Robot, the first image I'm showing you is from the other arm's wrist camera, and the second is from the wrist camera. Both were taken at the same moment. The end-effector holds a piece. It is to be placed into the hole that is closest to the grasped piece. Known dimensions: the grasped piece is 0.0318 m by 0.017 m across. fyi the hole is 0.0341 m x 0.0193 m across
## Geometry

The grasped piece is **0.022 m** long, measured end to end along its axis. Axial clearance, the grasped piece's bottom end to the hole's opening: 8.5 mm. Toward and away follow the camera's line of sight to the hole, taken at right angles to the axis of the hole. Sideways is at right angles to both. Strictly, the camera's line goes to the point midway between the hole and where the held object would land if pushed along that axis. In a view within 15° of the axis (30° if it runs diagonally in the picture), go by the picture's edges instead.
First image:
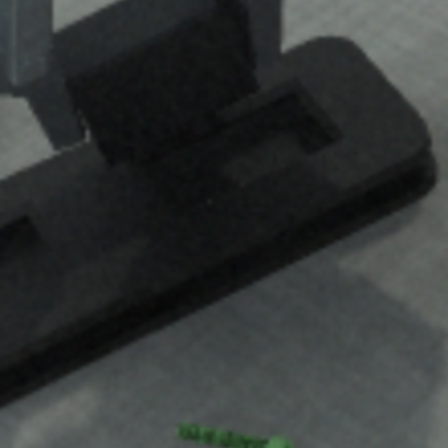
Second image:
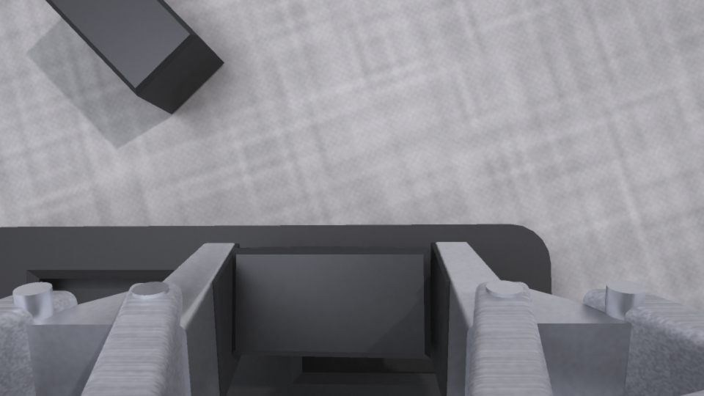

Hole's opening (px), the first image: (233, 147)
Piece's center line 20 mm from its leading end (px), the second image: (330, 301)
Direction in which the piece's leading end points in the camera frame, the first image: [0.14, 0.66, 0.74]
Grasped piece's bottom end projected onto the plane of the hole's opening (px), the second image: (348, 286)
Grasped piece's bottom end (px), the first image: (171, 108)
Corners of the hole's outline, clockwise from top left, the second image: (300, 279), (467, 279), (469, 375), (301, 374)
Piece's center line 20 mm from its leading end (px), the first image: (133, 29)
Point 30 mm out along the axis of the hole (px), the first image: (191, 27)
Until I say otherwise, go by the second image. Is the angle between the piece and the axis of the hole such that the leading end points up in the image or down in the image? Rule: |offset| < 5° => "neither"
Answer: neither
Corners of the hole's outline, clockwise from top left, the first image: (134, 157), (291, 85), (332, 136), (172, 212)
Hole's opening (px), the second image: (383, 326)
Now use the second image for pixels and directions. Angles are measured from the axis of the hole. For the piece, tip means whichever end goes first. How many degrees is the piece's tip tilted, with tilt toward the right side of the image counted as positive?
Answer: 3.7°
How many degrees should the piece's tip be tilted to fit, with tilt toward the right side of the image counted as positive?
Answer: -3.7°
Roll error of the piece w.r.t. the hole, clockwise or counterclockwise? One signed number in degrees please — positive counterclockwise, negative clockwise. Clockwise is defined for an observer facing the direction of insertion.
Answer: 0.0
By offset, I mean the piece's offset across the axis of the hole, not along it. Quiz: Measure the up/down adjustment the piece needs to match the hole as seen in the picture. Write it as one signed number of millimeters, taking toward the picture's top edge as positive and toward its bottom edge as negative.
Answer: -8.1 mm
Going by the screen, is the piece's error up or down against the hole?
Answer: The error is up on the screen.
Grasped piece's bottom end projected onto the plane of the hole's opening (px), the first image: (184, 140)
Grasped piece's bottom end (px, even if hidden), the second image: (345, 290)
